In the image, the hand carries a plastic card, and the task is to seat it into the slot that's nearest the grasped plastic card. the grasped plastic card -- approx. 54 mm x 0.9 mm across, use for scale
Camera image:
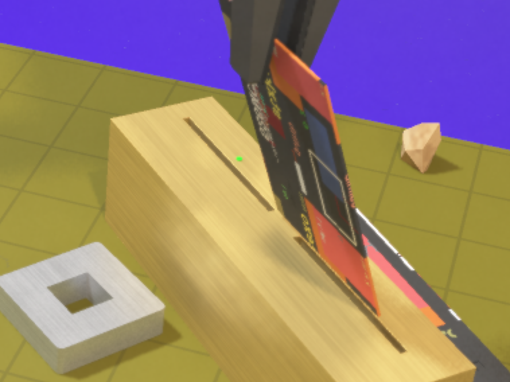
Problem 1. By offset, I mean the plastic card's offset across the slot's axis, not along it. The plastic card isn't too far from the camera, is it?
Yes, it is.
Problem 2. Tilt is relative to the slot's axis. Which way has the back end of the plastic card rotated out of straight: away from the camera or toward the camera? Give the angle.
Toward the camera, 12.5°
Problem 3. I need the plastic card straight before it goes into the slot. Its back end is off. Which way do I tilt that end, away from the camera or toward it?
Away from the camera.
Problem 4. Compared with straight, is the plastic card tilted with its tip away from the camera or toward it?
It's tilted with its tip away from the camera.
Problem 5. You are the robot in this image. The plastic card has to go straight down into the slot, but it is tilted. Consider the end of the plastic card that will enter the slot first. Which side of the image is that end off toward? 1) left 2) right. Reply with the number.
2
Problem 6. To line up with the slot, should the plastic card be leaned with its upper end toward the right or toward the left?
Its upper end should be leaned toward the right.
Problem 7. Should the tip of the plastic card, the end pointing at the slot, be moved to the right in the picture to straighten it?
No
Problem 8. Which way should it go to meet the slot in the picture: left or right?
Right
